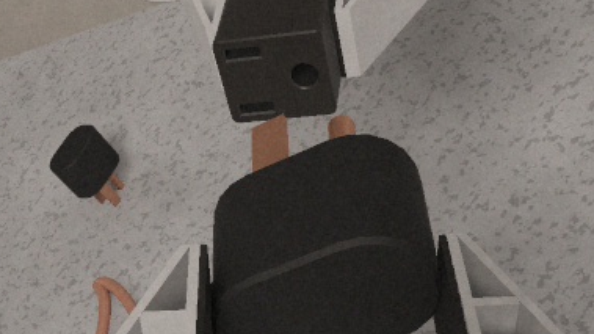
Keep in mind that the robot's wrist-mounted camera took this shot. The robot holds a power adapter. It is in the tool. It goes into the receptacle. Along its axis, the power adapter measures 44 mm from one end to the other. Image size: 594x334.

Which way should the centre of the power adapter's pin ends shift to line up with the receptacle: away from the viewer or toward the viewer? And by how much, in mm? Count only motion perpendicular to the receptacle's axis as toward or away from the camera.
3.5 mm away
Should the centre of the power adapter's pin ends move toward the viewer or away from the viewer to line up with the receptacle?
away
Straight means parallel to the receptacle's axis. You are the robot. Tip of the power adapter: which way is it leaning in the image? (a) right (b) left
b
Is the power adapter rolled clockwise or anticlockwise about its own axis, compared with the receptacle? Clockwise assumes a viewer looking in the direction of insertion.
anticlockwise
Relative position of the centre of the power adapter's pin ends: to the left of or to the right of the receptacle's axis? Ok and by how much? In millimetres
8.7 mm right
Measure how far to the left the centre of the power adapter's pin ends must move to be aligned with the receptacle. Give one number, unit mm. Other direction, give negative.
8.7
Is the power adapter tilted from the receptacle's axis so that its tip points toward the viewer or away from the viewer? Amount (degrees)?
3° away
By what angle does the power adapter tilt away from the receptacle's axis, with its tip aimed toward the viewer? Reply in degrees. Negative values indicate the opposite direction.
-3
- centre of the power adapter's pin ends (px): (310, 137)
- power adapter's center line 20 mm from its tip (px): (317, 208)
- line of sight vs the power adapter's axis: 36°
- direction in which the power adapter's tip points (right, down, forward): [-0.02, -0.69, 0.72]
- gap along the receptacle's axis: 20.5 mm
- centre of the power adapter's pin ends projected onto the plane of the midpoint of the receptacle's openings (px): (322, 73)
